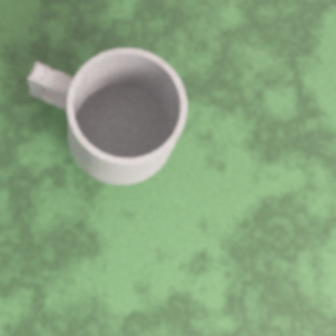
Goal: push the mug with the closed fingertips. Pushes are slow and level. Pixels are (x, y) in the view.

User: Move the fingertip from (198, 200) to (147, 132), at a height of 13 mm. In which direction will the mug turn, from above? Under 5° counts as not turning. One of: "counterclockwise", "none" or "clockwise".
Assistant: counterclockwise
